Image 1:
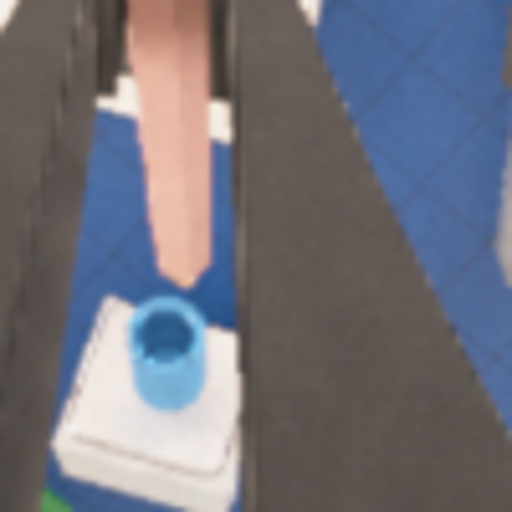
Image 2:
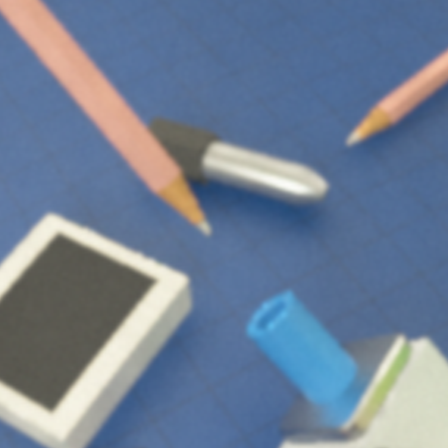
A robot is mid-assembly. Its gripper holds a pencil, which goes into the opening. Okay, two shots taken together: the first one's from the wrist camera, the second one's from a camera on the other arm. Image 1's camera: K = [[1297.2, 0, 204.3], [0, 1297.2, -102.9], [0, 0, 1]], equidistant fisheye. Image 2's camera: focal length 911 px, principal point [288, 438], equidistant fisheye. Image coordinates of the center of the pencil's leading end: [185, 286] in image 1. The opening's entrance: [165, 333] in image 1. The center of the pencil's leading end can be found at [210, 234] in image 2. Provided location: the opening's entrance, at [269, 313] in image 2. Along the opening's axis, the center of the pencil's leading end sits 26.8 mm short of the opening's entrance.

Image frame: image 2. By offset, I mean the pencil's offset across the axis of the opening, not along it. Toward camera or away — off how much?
3.0 mm away from the camera.
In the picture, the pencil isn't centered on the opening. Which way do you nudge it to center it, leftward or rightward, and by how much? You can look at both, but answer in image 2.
Leftward, 3.2 mm
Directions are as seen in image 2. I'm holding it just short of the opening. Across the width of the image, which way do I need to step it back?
To the left.
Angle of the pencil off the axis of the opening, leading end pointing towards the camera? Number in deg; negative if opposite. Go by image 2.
-4.1
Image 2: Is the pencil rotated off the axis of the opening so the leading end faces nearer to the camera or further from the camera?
further
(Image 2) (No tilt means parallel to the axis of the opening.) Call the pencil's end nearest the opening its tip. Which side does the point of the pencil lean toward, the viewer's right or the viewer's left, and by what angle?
The viewer's left, 3.9°
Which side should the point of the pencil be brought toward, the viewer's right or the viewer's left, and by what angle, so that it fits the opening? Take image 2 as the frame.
The viewer's right, 3.9°
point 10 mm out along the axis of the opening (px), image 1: [164, 316]
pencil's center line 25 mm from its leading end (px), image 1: [182, 243]
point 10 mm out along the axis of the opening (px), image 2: [245, 288]
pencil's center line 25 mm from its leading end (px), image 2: [151, 163]
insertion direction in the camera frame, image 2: [0.64, 0.63, 0.44]
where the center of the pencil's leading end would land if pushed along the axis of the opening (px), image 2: [275, 303]
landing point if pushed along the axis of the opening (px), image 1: [187, 335]
